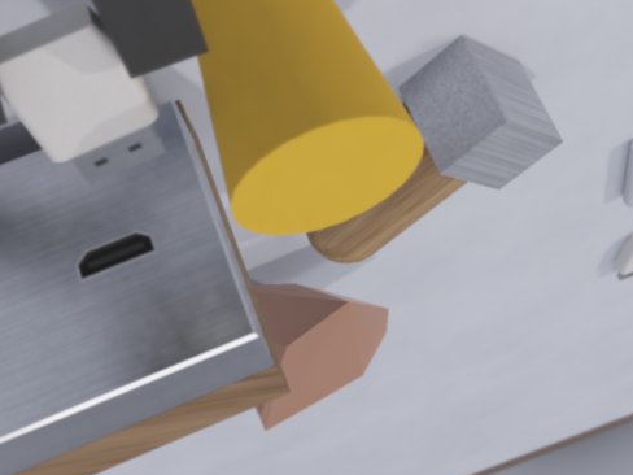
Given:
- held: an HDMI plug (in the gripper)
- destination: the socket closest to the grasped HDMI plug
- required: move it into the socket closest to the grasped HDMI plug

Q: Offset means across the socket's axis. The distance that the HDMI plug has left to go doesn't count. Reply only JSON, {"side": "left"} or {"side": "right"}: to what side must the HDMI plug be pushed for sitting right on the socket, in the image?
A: {"side": "left"}

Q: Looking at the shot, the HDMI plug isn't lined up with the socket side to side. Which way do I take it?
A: Left

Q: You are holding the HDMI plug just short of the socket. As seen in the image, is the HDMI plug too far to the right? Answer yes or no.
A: Yes

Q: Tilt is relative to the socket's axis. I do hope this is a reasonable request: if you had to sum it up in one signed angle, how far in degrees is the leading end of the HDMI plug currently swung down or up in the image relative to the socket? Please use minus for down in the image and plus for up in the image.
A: -9°

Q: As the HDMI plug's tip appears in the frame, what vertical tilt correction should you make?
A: Tip tilted up

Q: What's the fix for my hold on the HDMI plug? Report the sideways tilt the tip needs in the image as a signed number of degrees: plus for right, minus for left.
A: -8°

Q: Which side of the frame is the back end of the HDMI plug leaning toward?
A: Left

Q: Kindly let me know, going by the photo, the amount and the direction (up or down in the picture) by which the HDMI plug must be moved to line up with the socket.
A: Down, 4.9 mm

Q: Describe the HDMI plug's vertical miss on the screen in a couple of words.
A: Too far up
